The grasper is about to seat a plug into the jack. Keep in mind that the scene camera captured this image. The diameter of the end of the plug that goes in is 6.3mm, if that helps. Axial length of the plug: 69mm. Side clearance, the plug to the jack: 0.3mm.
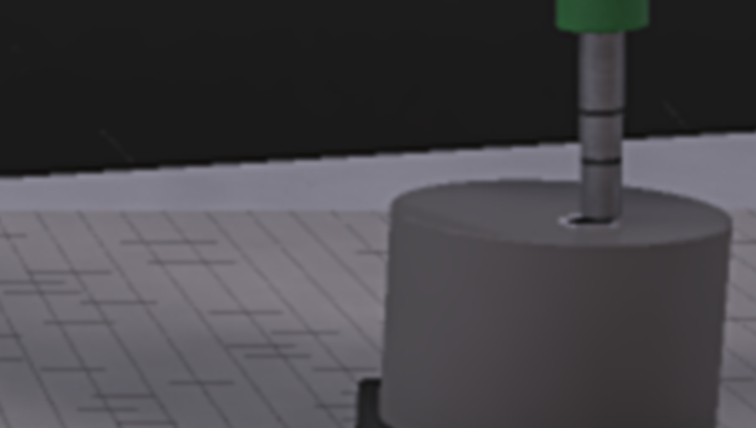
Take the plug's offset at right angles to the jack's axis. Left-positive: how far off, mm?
-2 mm
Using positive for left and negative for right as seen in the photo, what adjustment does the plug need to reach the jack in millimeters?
+2 mm
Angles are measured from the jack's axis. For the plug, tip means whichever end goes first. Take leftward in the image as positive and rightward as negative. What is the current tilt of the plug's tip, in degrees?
-4°
